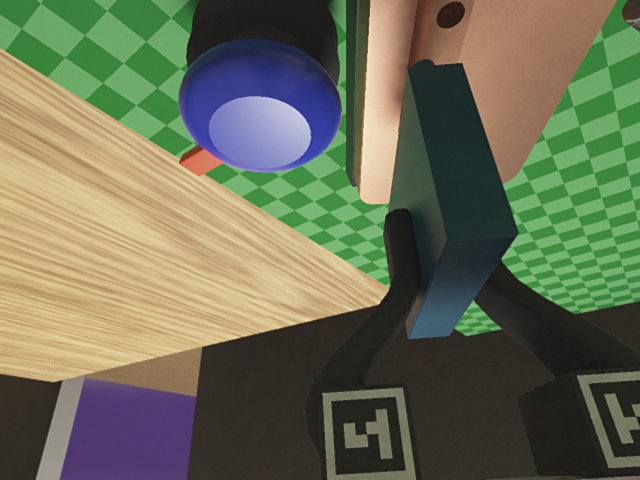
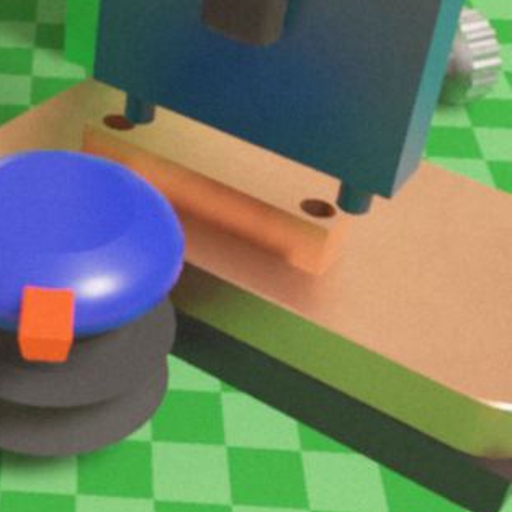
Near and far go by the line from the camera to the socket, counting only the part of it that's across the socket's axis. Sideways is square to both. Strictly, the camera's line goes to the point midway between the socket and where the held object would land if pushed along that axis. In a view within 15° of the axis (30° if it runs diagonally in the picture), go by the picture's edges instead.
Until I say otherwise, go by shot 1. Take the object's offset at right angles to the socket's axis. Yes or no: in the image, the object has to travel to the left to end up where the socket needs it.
No

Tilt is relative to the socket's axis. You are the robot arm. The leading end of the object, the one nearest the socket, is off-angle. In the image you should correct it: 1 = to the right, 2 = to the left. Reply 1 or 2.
2

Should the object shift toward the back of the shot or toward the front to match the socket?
Toward the front
